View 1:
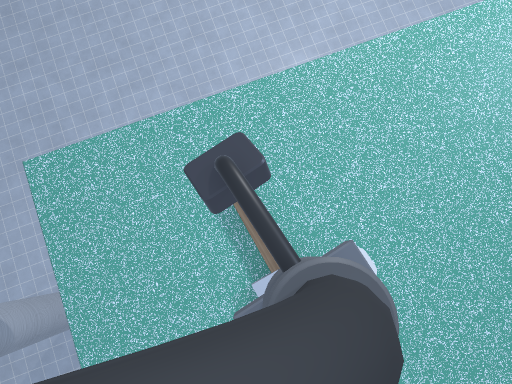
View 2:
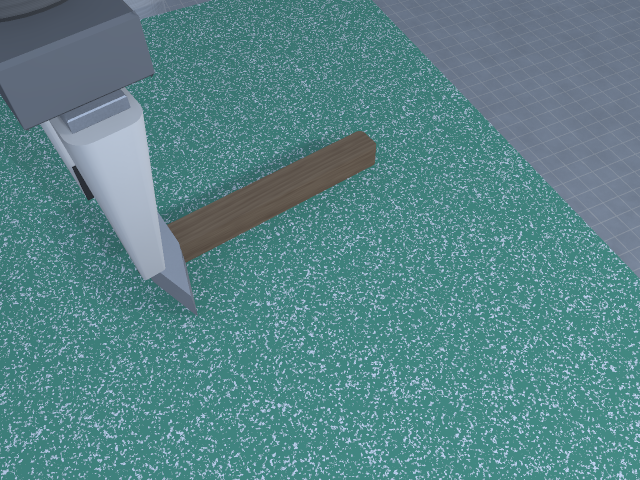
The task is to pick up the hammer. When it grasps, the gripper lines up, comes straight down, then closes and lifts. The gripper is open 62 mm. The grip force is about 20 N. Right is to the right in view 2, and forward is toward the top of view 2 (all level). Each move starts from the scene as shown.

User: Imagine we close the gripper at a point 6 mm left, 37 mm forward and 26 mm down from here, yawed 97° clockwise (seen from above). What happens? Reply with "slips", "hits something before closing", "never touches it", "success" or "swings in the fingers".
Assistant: success

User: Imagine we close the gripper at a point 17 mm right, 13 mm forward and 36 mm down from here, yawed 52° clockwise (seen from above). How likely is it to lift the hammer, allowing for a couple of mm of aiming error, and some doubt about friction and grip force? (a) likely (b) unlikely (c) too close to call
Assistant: a

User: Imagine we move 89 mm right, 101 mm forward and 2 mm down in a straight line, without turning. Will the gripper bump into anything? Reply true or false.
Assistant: false

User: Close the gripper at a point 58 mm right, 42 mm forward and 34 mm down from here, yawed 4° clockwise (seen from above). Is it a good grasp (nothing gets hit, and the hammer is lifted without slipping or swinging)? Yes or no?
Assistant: Yes

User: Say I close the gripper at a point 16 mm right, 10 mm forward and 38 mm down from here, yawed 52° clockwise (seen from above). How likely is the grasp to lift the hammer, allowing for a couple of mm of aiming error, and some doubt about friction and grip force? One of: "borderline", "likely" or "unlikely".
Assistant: likely

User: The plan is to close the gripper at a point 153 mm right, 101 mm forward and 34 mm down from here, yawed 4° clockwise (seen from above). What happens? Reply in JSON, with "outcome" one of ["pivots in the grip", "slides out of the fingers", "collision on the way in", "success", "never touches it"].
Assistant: {"outcome": "never touches it"}

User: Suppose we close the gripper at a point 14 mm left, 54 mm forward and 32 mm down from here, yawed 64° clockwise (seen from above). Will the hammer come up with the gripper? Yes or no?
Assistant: No

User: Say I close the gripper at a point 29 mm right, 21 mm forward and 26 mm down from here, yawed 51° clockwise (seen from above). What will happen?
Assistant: A finger hits the hammer on the way in.

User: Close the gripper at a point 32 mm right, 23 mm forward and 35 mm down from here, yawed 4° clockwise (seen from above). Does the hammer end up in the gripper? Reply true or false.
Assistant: true

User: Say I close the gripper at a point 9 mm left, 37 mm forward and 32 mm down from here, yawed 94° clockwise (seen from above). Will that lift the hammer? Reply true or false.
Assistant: true
